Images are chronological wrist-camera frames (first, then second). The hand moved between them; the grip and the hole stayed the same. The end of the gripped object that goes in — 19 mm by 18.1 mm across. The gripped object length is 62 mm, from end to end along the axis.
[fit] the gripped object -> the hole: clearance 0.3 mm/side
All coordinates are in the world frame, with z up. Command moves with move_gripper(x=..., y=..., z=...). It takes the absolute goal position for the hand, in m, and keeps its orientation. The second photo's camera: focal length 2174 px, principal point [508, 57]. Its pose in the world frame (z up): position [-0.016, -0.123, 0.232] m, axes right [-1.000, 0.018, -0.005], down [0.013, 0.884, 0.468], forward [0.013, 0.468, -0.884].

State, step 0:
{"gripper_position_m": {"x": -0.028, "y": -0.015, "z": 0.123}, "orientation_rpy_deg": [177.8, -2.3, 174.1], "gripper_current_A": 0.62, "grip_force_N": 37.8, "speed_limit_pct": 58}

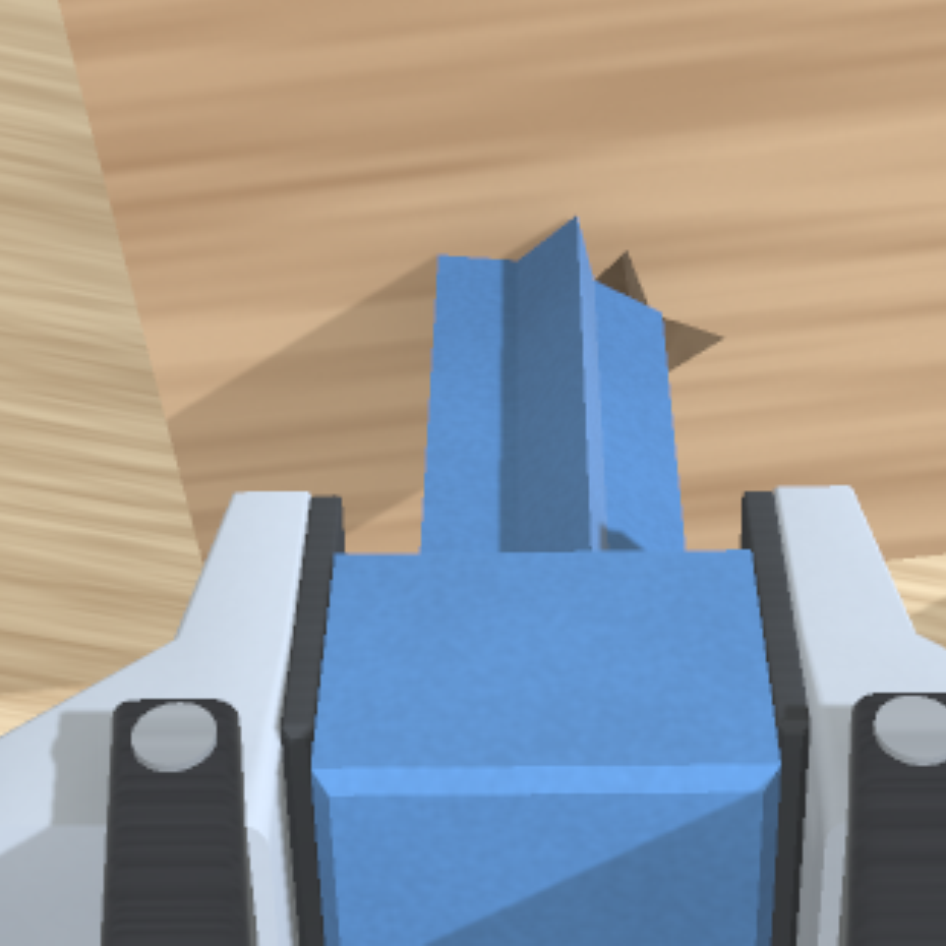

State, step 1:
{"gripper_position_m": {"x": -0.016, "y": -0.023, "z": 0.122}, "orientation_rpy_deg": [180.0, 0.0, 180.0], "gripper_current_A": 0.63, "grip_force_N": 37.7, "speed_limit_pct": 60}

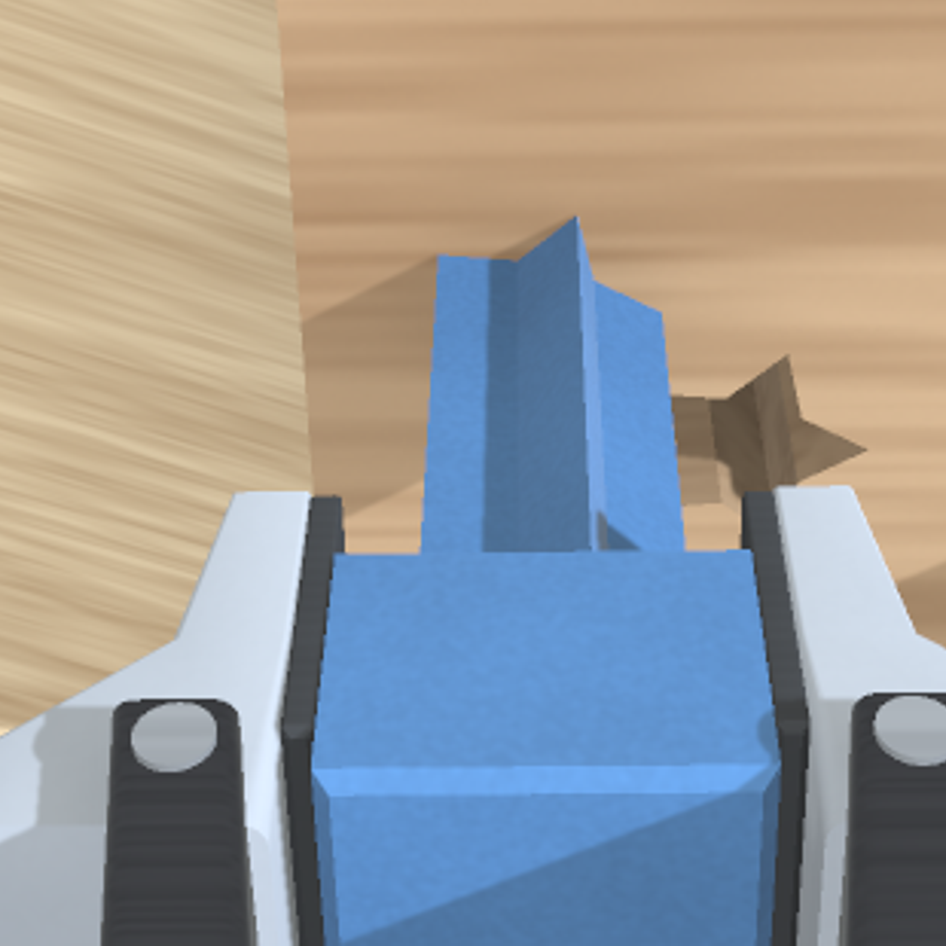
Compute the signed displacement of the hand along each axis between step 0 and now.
{"x": 0.012, "y": -0.008, "z": -0.001}

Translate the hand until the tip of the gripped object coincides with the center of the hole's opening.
move_gripper(x=-0.033, y=-0.009, z=0.122)

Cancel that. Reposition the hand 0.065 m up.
move_gripper(x=-0.016, y=-0.023, z=0.187)
